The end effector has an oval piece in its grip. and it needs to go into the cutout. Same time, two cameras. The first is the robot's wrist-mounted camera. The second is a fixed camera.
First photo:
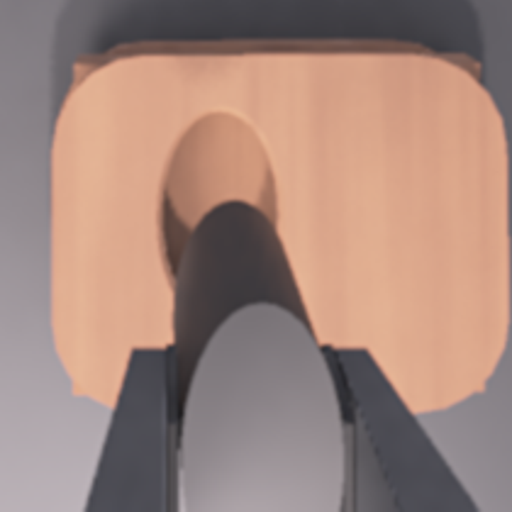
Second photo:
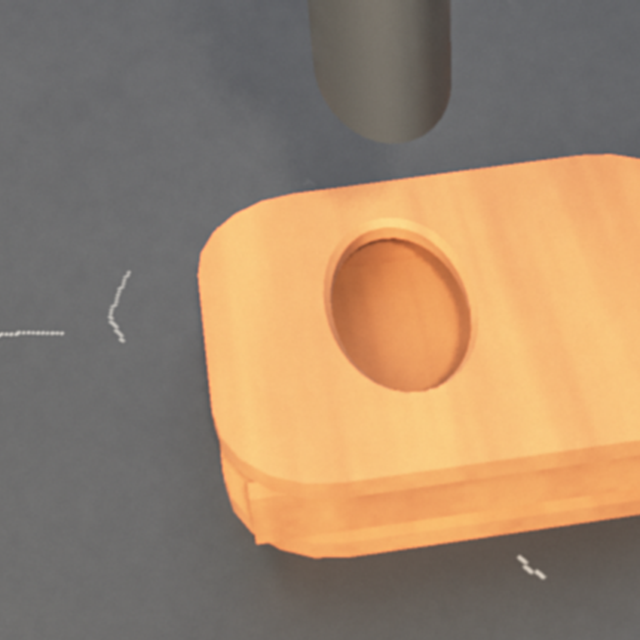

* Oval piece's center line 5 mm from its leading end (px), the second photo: (379, 32)
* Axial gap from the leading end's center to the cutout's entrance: 41.8 mm
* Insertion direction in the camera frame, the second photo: [0.06, 0.70, 0.71]
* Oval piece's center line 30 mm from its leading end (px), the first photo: (256, 429)
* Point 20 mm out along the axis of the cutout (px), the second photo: (394, 193)
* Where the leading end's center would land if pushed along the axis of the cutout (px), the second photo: (394, 305)
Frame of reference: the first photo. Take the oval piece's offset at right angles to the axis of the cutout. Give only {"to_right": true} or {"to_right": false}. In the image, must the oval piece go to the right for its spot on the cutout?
{"to_right": true}
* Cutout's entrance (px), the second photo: (399, 300)
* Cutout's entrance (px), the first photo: (220, 217)
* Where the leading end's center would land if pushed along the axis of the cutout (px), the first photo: (215, 223)
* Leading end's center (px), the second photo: (381, 65)
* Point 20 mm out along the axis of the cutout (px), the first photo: (229, 257)
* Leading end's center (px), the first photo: (234, 320)
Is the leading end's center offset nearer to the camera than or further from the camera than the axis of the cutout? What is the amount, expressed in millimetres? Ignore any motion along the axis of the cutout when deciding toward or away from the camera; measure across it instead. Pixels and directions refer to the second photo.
Nearer, 1.1 mm
